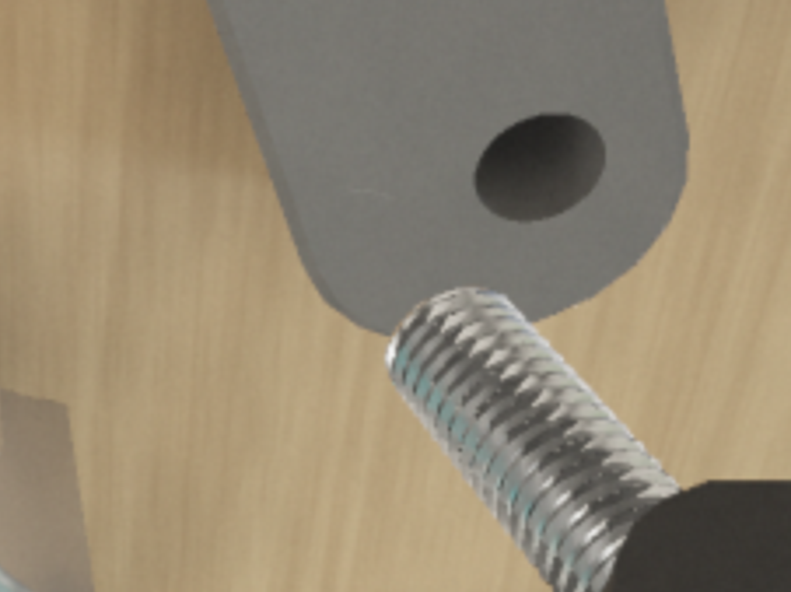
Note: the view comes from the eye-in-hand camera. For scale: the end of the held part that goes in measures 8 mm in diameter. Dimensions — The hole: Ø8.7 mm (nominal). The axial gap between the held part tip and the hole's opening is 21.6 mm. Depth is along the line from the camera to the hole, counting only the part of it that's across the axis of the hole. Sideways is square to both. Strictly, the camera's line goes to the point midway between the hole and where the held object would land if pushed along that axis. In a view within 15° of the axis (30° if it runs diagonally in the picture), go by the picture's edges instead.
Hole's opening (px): (539, 168)
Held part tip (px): (447, 340)
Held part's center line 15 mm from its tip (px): (593, 512)
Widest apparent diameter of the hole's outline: 137 px
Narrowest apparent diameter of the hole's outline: 101 px
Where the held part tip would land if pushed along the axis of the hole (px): (357, 142)
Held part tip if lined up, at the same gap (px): (661, 368)
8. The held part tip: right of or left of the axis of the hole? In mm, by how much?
Left, 9.5 mm
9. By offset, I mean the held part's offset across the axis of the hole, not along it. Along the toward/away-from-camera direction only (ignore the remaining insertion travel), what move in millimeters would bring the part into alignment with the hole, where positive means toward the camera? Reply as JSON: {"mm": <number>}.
{"mm": -8.8}
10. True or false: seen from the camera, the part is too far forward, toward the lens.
True
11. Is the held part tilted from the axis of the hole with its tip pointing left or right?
Left
